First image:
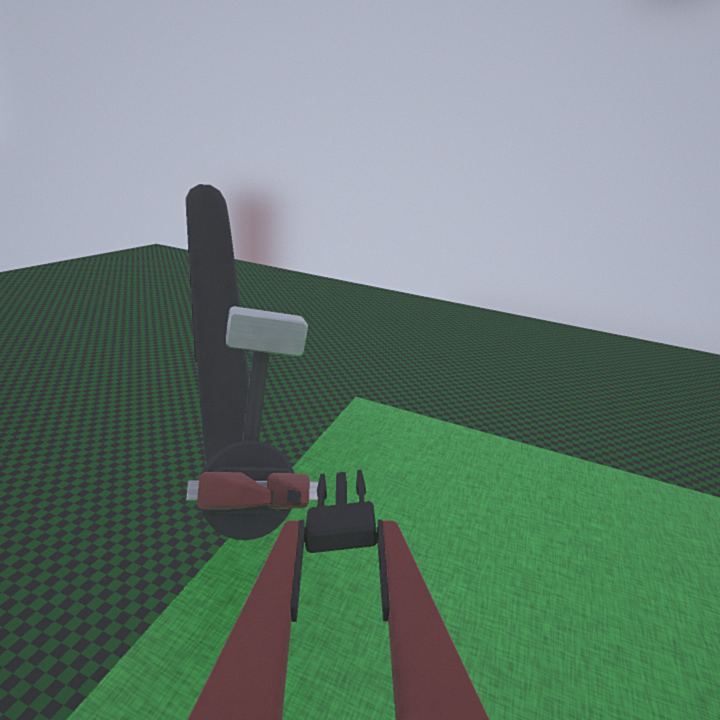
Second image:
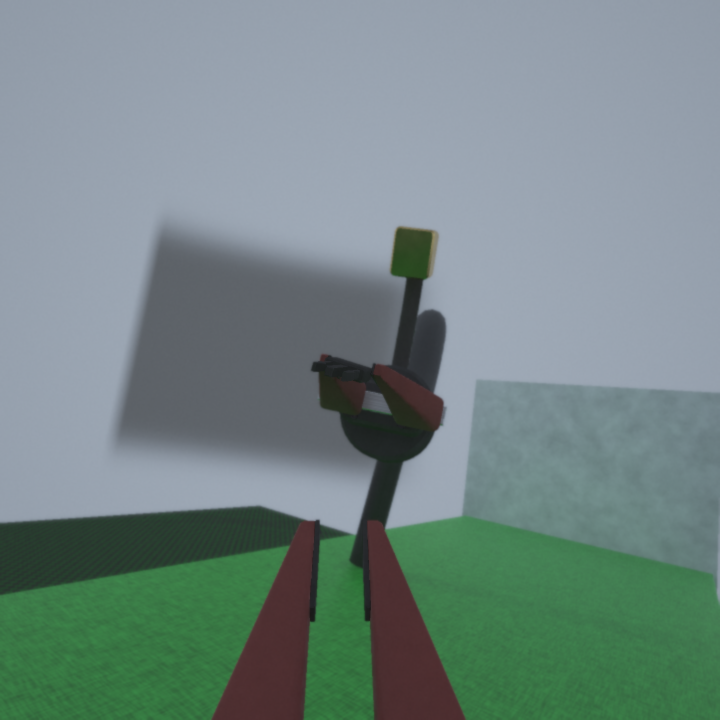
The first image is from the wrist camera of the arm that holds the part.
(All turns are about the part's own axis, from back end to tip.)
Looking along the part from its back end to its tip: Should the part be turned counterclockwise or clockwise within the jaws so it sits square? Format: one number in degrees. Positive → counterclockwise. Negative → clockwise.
-7
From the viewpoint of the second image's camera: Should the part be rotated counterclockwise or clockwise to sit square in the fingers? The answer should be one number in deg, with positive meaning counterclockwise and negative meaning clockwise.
+7
